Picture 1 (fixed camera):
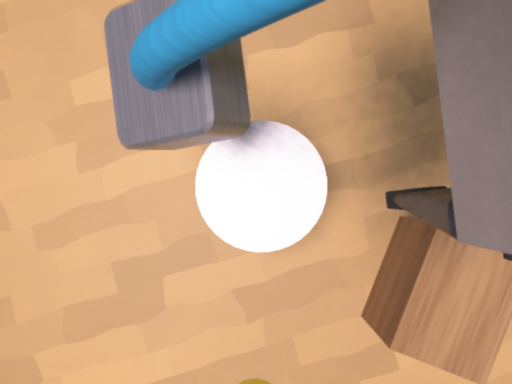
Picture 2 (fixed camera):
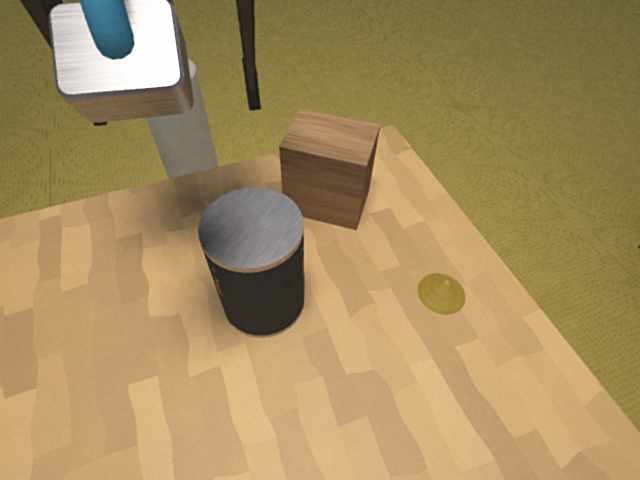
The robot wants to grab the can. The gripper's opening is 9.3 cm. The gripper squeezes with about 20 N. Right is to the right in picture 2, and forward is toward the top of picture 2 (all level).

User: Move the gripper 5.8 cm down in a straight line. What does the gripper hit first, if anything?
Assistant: Nothing
